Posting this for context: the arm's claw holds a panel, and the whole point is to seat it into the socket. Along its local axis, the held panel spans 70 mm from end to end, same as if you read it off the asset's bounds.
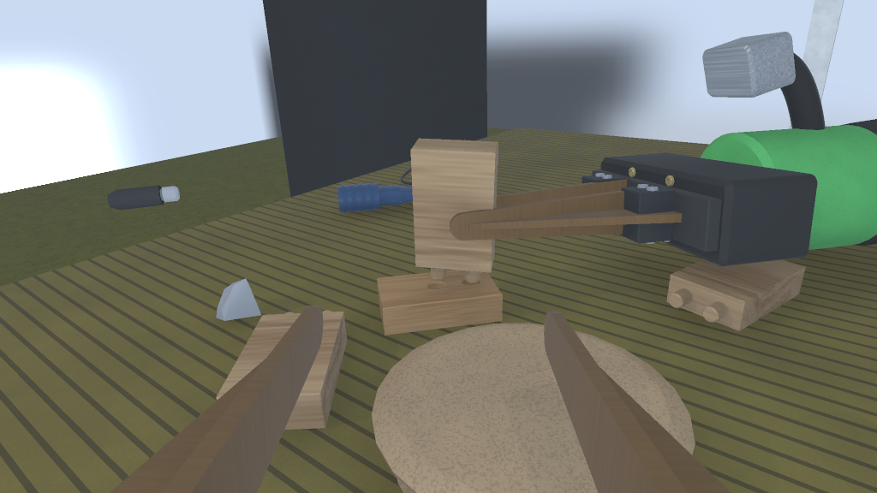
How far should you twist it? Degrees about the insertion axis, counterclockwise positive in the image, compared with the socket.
+21
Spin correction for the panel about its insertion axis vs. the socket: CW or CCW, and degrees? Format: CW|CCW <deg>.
CCW 21
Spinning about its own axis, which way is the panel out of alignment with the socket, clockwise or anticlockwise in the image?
It's out clockwise.
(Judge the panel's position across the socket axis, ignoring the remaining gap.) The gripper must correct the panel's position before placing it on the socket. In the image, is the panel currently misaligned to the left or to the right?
To the right
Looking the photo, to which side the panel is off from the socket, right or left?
Right
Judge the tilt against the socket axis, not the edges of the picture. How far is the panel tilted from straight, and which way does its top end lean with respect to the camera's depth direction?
7 degrees, top end toward the camera
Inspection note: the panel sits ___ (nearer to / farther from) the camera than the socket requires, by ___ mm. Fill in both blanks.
Farther from, 1.8 mm
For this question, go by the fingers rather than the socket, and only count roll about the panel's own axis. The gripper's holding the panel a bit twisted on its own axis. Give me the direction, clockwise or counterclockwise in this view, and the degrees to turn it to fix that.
Counterclockwise, 21°
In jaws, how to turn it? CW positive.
-21°
